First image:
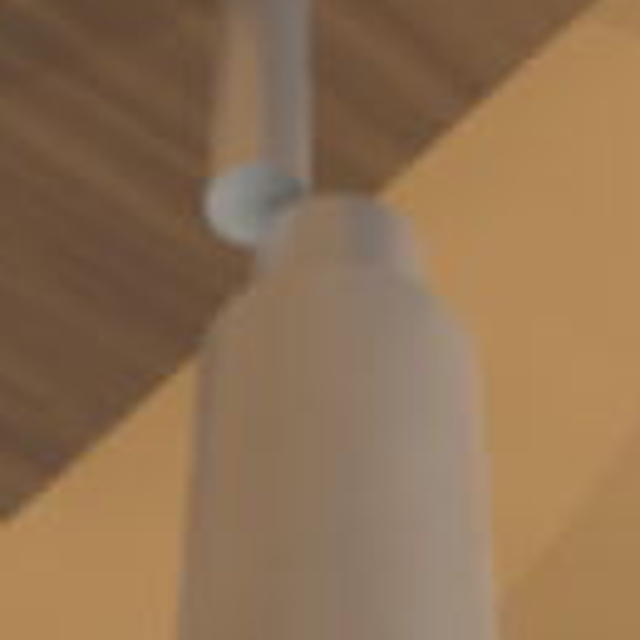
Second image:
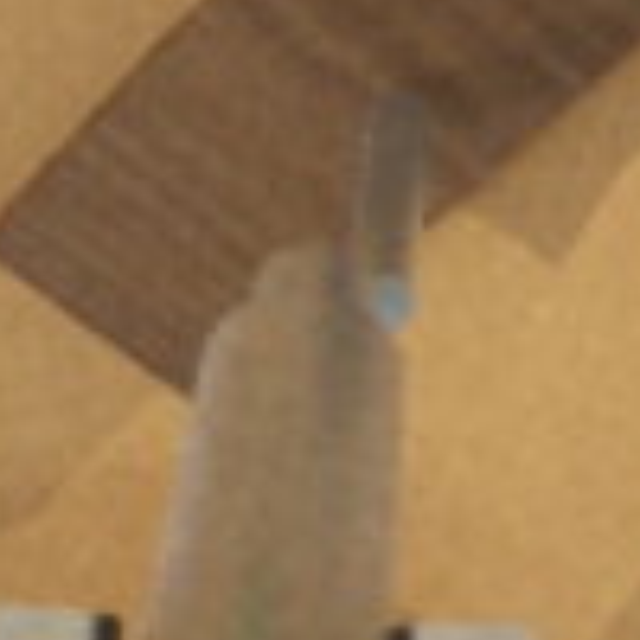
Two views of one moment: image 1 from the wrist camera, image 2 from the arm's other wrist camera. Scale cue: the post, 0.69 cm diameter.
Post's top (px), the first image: [258, 205]
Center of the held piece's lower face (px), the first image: [338, 258]
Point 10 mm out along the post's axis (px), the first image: [256, 302]
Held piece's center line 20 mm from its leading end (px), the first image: [337, 472]
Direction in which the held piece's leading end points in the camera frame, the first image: [-0.05, -0.57, 0.82]
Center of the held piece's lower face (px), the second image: [316, 294]
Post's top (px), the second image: [377, 303]
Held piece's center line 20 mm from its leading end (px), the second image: [295, 446]
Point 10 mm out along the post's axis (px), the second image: [368, 373]
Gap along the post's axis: 3 mm
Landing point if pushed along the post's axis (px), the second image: [319, 277]
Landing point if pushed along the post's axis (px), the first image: [338, 235]

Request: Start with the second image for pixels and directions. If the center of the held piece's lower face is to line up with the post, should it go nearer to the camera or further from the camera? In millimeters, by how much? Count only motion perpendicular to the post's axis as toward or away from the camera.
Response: 2 mm further

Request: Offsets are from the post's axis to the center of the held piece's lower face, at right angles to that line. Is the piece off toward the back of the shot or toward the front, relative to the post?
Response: Toward the front

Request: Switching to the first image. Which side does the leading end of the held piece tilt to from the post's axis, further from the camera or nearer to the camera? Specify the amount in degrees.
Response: 0°
